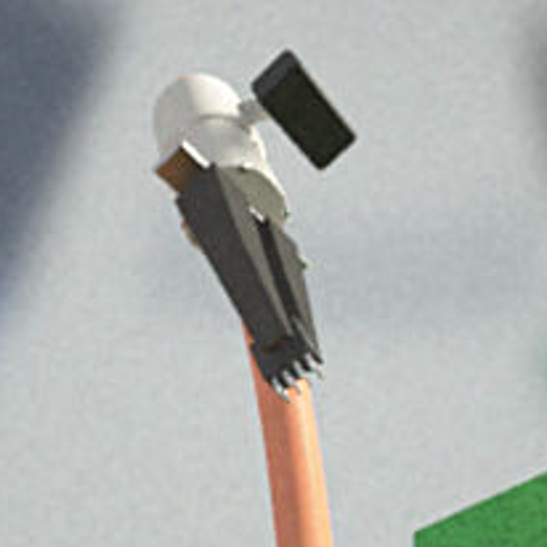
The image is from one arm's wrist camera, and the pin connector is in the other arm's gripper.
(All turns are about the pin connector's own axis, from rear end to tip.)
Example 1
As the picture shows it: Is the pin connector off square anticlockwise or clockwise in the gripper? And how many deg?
clockwise, 6.2 degrees
